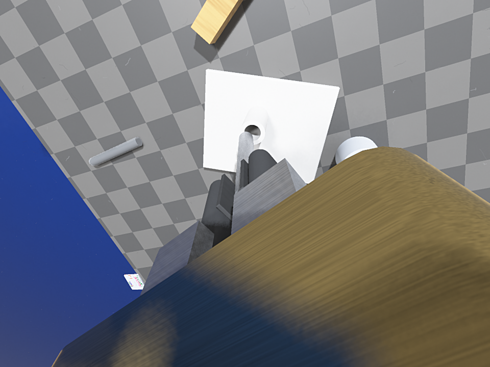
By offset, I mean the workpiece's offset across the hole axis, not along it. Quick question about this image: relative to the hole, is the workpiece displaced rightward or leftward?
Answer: It's displaced leftward.
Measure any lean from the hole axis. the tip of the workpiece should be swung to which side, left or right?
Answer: right
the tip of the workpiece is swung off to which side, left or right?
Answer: left
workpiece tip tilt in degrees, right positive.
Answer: -6
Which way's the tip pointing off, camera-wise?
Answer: Away from the camera.
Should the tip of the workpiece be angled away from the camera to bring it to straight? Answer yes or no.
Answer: no
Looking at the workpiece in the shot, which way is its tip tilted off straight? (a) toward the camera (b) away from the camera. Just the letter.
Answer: b
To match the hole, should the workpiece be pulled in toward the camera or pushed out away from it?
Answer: Pulled in
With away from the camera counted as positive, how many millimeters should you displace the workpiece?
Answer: -3.4 mm
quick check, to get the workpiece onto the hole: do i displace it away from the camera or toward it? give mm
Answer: toward the camera, 3.4 mm
